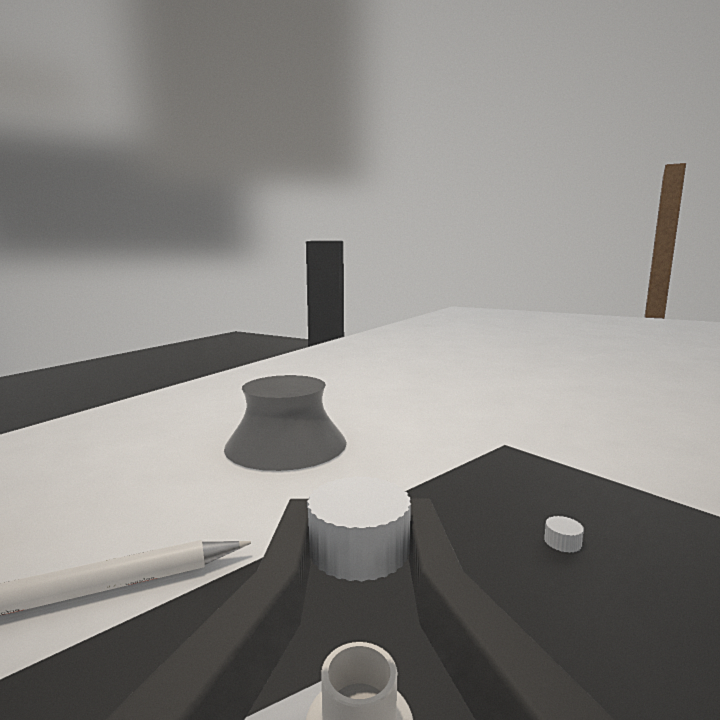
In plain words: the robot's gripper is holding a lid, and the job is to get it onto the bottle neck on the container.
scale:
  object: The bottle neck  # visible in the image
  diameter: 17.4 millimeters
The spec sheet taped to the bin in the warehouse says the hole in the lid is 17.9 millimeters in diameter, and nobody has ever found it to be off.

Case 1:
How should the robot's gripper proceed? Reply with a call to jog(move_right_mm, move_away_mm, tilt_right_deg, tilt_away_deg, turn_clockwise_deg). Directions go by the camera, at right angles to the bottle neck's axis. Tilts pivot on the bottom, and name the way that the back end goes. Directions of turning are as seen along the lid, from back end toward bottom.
jog(0.0, -0.2, 0, 0, 0)

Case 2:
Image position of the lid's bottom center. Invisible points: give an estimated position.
(359, 548)

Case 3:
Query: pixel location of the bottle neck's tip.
(359, 670)

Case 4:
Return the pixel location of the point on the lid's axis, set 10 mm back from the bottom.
(359, 505)

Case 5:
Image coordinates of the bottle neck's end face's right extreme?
(397, 670)

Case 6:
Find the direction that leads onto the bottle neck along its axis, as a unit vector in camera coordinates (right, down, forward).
[0.00, 0.98, 0.22]

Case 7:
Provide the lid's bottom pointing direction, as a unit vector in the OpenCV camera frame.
[0.00, 0.98, 0.22]

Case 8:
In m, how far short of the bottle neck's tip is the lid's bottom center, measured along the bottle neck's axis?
0.0316 m

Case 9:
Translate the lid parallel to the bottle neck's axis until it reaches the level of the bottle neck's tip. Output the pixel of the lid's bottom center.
(359, 670)
